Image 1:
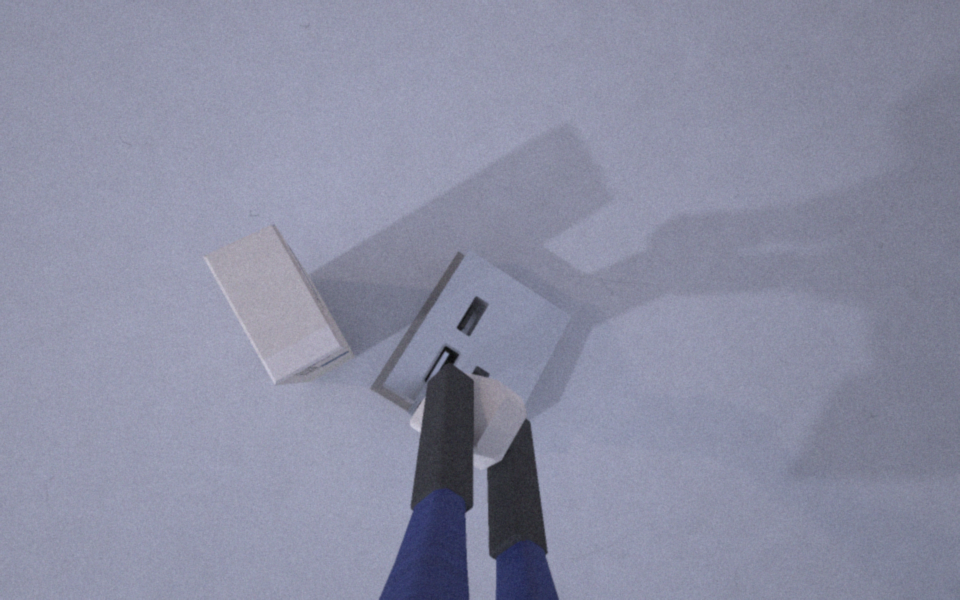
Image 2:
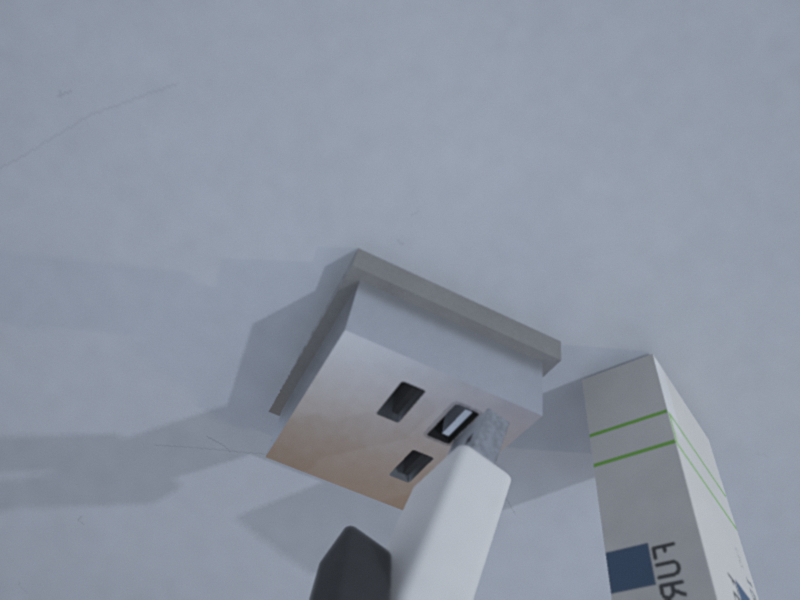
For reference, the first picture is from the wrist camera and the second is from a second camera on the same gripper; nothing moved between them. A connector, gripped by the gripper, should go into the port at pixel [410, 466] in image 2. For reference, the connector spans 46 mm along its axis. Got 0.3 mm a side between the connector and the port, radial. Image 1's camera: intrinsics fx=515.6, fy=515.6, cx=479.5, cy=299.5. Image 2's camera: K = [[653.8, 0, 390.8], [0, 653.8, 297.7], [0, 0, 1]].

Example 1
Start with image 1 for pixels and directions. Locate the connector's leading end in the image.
[424, 398]

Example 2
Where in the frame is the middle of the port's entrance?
[472, 316]

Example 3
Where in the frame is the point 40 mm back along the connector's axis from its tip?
[488, 423]

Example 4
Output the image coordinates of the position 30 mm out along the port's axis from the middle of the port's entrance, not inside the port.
[499, 294]

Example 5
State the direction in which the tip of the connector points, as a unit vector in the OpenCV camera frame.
[-0.43, 0.04, 0.90]

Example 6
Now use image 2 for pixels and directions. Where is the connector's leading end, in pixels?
[480, 431]

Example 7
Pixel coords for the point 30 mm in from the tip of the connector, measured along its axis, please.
[422, 578]

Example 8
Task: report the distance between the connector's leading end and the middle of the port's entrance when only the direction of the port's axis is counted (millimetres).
8 mm

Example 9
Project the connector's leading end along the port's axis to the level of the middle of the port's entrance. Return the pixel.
[483, 396]

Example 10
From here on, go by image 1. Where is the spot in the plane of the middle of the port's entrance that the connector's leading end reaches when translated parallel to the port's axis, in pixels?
[420, 399]

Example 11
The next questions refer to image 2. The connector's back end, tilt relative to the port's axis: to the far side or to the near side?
Near side

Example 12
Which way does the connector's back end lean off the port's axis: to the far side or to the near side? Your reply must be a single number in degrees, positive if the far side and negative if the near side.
-8.2

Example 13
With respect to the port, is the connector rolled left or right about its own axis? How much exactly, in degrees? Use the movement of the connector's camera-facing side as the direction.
Right, 1.6 degrees

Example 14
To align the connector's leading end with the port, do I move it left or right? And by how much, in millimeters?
Left, 12 mm

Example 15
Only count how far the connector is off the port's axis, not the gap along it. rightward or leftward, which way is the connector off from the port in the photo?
rightward

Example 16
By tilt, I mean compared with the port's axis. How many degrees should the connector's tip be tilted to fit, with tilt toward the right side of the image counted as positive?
-12.9°

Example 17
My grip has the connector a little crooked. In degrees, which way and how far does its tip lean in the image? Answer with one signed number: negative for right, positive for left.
-12.9°

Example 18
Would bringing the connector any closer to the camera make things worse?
Yes

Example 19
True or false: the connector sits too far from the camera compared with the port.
False

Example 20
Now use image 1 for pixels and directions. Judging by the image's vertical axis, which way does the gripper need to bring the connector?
Up

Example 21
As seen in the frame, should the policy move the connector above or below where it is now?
Above

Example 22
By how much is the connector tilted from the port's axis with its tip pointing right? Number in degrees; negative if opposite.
-11.8

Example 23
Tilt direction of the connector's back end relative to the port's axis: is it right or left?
Right
